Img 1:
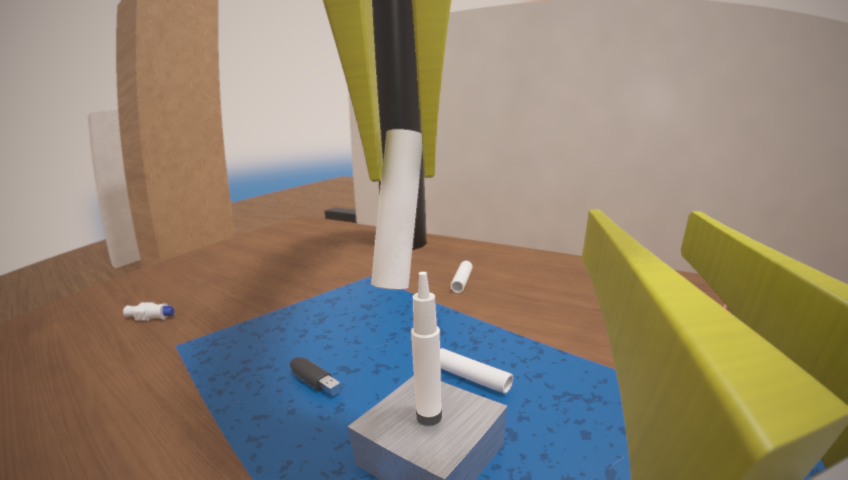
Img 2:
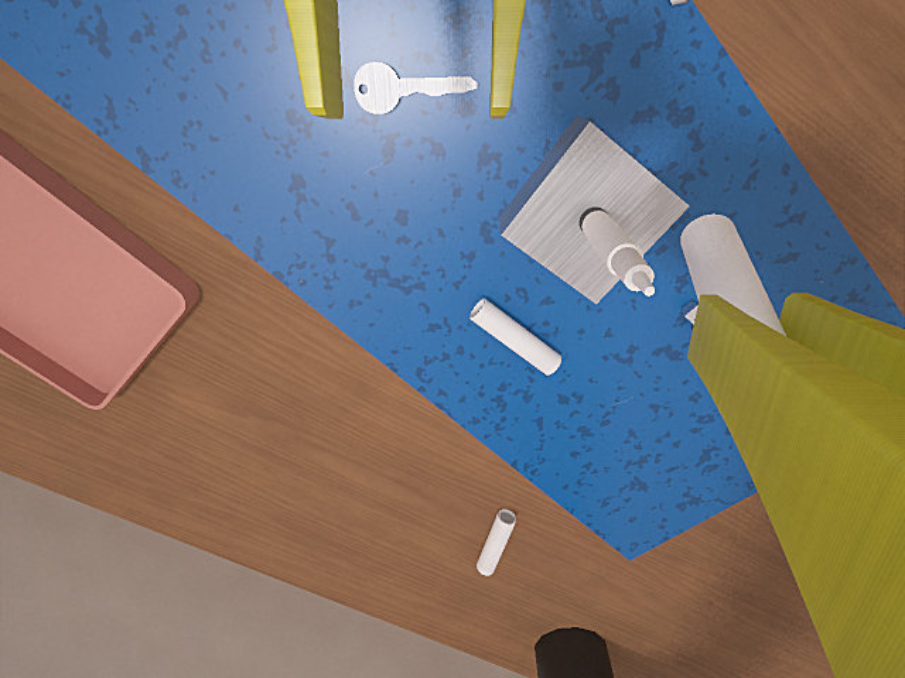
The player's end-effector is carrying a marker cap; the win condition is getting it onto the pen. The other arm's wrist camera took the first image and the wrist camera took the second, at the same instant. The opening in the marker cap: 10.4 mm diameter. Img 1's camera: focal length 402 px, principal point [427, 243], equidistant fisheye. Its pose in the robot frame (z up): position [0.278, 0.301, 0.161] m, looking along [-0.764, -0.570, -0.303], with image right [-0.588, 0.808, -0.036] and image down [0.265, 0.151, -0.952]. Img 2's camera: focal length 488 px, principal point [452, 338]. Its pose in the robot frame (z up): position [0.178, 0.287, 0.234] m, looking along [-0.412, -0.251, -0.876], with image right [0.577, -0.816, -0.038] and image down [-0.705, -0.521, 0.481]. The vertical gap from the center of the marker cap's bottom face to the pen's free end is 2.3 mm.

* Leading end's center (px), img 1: [389, 286]
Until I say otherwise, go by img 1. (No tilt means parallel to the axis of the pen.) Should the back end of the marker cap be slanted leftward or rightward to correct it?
It should be slanted leftward.
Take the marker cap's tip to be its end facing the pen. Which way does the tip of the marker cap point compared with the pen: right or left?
Left
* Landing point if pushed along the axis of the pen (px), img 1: [390, 292]
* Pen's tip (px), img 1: [422, 273]
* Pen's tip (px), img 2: [649, 291]
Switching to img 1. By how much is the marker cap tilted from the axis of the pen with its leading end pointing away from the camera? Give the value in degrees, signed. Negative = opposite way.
-14
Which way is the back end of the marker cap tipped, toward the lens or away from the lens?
Away from the lens
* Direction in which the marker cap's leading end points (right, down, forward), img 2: [0.17, -0.68, 0.71]
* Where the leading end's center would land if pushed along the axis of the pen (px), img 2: [703, 233]
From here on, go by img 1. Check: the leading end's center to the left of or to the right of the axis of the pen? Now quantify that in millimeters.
12.4 mm left
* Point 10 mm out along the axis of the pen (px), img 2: [661, 306]
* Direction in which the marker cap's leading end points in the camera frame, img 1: [-0.10, 0.99, 0.05]
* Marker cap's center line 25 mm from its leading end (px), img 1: [396, 214]
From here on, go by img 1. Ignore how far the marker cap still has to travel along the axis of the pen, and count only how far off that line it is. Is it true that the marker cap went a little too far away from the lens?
No
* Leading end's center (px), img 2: [707, 235]
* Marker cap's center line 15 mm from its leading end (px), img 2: [719, 268]
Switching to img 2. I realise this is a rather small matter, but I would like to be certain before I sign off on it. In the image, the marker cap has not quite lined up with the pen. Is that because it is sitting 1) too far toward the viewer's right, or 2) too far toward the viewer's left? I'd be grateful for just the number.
1
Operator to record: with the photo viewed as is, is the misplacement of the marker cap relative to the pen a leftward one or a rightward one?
Rightward
